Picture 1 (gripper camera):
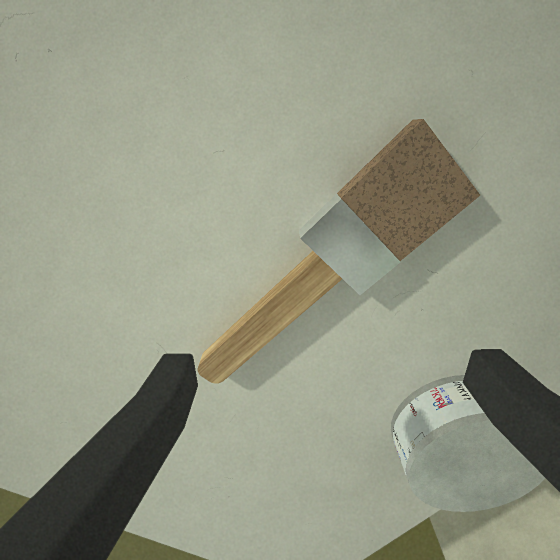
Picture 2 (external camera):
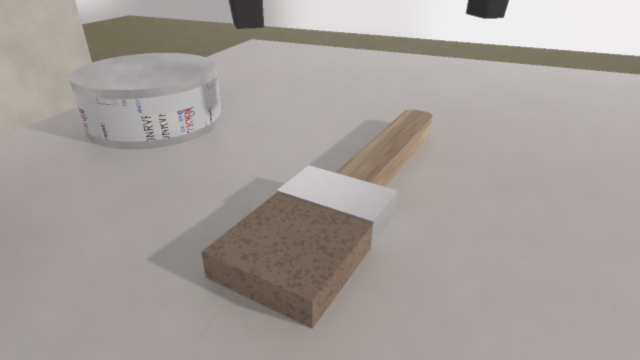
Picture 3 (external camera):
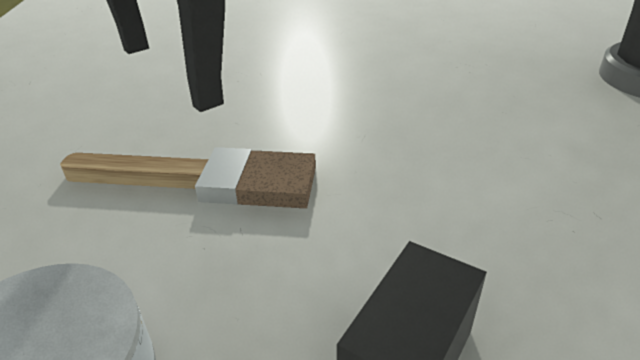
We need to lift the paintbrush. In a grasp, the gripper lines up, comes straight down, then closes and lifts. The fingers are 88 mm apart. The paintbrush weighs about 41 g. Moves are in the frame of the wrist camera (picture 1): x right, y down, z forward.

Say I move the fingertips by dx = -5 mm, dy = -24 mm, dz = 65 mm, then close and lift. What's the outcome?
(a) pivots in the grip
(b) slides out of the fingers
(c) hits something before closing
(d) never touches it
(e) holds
e

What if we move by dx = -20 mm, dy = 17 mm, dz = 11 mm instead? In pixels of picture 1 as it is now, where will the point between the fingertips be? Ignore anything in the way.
(271, 406)

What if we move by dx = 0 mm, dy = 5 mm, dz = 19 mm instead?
(323, 369)
